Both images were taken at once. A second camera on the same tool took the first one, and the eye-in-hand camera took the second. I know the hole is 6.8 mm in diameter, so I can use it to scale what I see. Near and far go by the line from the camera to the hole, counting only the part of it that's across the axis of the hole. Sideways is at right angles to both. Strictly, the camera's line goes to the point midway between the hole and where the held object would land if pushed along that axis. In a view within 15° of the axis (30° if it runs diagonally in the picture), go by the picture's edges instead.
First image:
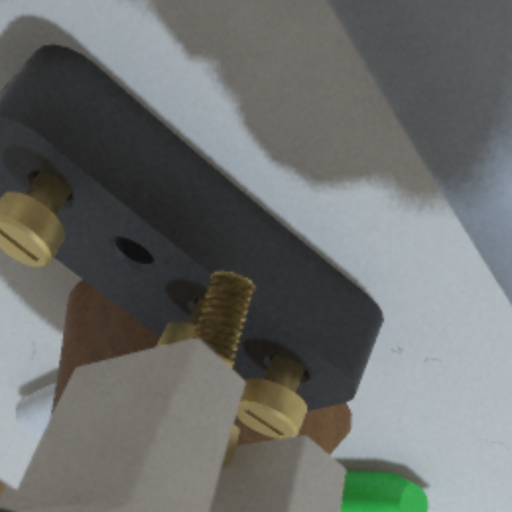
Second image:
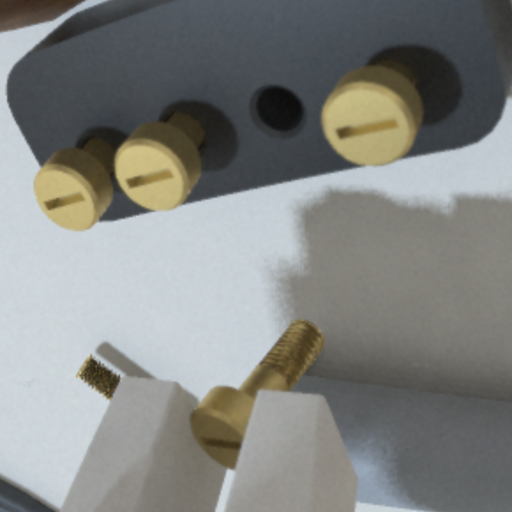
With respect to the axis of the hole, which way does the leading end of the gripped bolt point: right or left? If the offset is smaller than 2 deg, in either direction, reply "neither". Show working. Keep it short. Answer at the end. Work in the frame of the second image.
Leading end at (308, 334)
20 mm back along its center line: (234, 428)
If it were straight, that would be at (267, 441)
The difference has a component of 34.6 px left
At about 7.6 px/mm, that's 34.6 / 7.6 = 4.6 mm
Its tail end leans asin(4.6 / 20) = 13° that way, so its leading end points right
So: right
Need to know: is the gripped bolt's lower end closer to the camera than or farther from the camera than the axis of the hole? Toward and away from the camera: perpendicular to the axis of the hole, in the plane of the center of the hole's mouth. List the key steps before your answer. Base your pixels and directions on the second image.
The second image: leading end at (308, 334), hole at (277, 112)
The first image: leading end at (233, 279), hole at (132, 254)
Let g be the gap along the axis, d the offset away from the second image's camera, and s the offset to the right in the second image
s ≈ 18.2 mm
In the second image it looks 23.7 mm out along the axis: 0.6 g + 0.8 d - 0.1 s = 23.7
In the first image it looks -3.7 mm out along the axis: 0.9 g - 0.21 d - 0.38 s = -3.7
Solving: g = 9.4 mm, d = 24.9 mm
So: farther
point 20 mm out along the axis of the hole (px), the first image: (74, 364)
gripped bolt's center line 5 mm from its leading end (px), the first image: (222, 317)
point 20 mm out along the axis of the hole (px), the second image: (220, 199)
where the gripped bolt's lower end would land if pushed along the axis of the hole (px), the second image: (326, 291)
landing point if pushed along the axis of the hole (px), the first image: (262, 221)
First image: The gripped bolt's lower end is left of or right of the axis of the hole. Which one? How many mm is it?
right, 14.3 mm
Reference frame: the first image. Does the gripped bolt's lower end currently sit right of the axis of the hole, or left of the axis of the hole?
right
